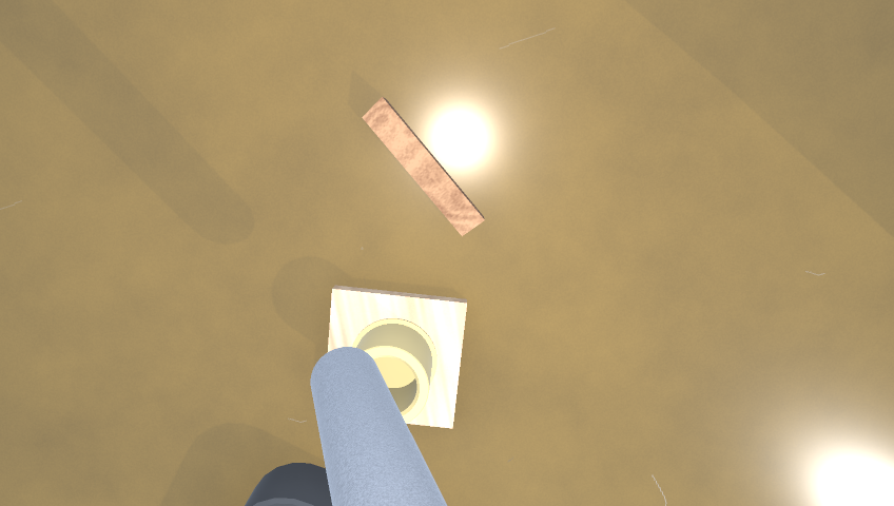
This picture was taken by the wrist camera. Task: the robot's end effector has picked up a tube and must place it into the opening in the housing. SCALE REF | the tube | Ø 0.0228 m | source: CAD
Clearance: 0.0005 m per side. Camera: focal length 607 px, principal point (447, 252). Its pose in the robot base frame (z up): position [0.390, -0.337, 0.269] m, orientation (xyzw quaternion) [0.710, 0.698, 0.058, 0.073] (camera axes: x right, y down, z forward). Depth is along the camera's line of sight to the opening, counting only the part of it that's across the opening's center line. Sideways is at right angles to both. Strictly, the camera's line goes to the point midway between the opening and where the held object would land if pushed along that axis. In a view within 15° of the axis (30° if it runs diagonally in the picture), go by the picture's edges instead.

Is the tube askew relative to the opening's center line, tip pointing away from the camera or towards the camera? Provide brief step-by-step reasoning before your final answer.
Tip at (345, 379)
50 mm back along its center line: (369, 450)
If it were straight, that would be at (308, 456)
The difference has a component of 21.0 px towards the camera
At about 3.59 px/mm, that's 21.0 / 3.59 = 5.8 mm
Its back end leans asin(5.8 / 50) = 7° that way, so its tip points away from the camera
=> Away

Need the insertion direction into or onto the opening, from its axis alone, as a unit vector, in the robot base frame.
[0.00, 0.00, -1.00]

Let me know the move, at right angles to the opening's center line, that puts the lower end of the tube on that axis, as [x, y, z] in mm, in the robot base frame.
[13.8, 9.9, 0.0]

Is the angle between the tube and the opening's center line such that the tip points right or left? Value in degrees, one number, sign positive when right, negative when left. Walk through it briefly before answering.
Tip at (345, 379)
50 mm back along its center line: (369, 450)
If it were straight, that would be at (308, 456)
The difference has a component of 54.1 px right
At about 3.92 px/mm, that's 54.1 / 3.92 = 13.8 mm
Its back end leans asin(13.8 / 50) = 16° that way, so its tip points left
=> -16

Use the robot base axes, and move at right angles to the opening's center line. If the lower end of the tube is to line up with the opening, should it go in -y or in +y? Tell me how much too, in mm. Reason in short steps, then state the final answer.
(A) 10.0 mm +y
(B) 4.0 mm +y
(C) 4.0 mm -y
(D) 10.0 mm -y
Move right ≈ 14.4 mm, along [0.38, 0.93, 0.00]
Move away from the camera ≈ 9.0 mm, along [0.93, -0.38, 0.00]
y: 14.4 × 0.93 + 9.0 × -0.38 = 10.0 mm
=> A

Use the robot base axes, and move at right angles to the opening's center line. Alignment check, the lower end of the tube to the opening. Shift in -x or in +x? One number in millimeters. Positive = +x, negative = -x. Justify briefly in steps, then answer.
Move right ≈ 14.4 mm, along [0.38, 0.93, 0.00]
Move away from the camera ≈ 9.0 mm, along [0.93, -0.38, 0.00]
x: 14.4 × 0.38 + 9.0 × 0.93 = 13.8 mm
=> 13.8

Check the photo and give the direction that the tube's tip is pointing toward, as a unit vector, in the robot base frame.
[0.00, -0.30, -0.95]

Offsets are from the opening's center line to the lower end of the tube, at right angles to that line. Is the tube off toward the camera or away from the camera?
toward the camera

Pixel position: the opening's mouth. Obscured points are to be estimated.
(385, 387)

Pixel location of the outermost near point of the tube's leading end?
(356, 347)

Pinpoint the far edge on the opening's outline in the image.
(374, 414)

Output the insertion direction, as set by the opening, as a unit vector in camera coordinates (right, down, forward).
[0.02, -0.18, 0.98]

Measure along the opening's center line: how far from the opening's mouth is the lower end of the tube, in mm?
24.9 mm

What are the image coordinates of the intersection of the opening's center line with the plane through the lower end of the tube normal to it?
(376, 417)

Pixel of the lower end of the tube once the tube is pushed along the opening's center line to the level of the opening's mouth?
(357, 353)
